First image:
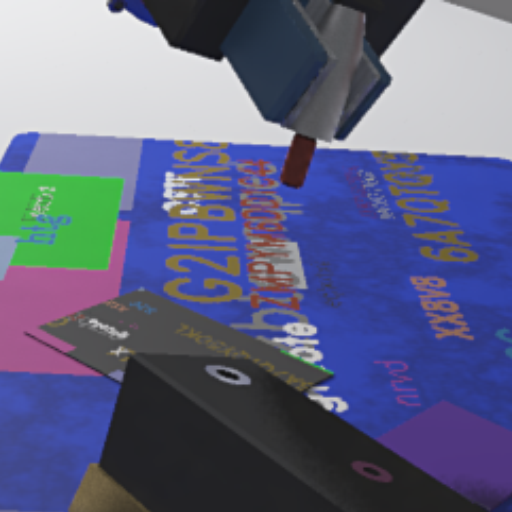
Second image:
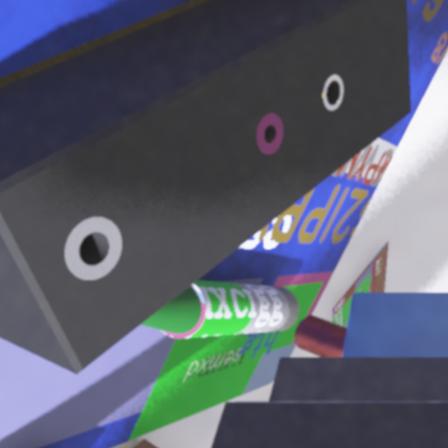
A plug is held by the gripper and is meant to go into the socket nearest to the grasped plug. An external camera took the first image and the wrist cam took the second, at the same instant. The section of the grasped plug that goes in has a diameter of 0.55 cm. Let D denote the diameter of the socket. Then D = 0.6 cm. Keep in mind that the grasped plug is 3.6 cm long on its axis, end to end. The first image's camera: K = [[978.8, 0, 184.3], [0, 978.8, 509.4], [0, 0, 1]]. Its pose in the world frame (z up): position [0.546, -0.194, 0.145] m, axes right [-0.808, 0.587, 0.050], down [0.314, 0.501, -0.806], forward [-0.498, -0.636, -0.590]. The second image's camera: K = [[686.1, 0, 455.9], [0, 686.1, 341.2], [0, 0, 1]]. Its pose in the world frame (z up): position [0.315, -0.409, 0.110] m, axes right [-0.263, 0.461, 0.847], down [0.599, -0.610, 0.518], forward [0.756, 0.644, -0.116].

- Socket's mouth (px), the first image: (228, 375)
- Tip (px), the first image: (289, 186)
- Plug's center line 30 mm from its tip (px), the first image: (338, 40)
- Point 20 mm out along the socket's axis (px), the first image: (254, 294)
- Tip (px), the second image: (302, 330)
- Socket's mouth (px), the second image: (94, 248)
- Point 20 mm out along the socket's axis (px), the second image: (180, 282)
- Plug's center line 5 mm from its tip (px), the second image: (329, 340)
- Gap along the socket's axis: 44.7 mm
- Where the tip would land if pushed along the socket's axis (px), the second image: (93, 249)
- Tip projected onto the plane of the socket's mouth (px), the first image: (227, 374)

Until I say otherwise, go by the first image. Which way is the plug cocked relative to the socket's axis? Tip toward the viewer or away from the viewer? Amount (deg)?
0°
